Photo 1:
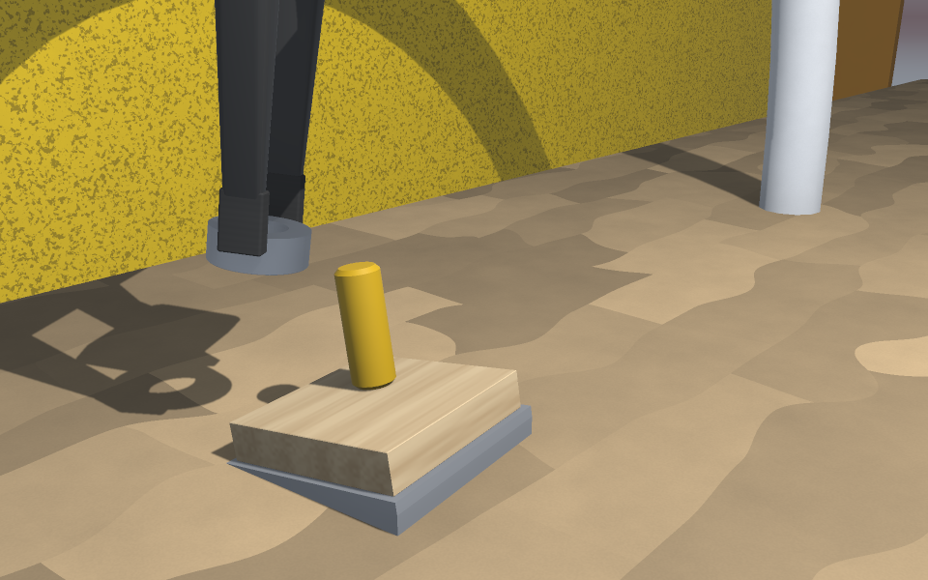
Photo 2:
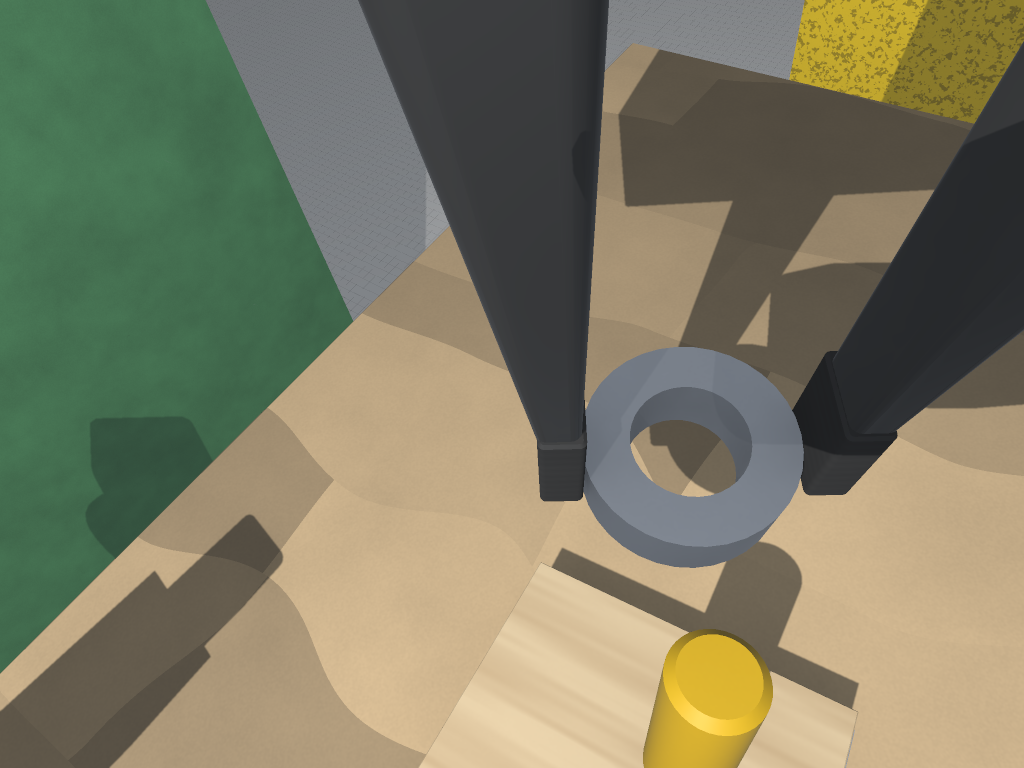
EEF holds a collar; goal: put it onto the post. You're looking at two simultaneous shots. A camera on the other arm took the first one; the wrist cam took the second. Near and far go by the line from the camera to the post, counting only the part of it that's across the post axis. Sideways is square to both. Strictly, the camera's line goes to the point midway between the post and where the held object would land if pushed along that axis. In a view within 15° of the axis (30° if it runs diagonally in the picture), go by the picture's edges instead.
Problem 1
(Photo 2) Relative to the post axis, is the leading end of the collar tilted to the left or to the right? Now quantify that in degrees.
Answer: Left, 5 deg
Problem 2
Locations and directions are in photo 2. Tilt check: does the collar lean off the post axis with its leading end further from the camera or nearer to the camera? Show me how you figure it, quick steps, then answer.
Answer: If it were straight, the collar would be seen about 38° from end-on
It's seen about 24° from end-on
Its rear end leans 38 - 24 = 14° nearer to the camera, so its leading end points further from the camera
=> Further
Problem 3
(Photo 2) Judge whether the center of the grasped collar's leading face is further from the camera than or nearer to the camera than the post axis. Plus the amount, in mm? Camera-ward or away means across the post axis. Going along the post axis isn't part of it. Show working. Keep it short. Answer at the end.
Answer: Photo 2: leading end at (679, 469), post at (719, 675)
Photo 1: leading end at (257, 261), post at (356, 266)
Let g be the gap along the axis, d the offset away from photo 2's camera, and s the offset to the right in photo 2
s ≈ -13.9 mm
In photo 2 it looks 28.9 mm out along the axis: 0.41 g + 0.9 d + 0.13 s = 28.9
In photo 1 it looks 6.9 mm out along the axis: 0.98 g + 0.11 d + 0.16 s = 6.9
Solving: g = 5.8 mm, d = 31.5 mm
=> Further, 31.5 mm
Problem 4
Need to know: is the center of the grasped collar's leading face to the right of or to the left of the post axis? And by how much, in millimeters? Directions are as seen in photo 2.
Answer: Left, 13.9 mm
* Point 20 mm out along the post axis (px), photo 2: (742, 614)
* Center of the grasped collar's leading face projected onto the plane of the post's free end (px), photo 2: (676, 487)
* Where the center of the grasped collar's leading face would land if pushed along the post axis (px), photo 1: (260, 276)
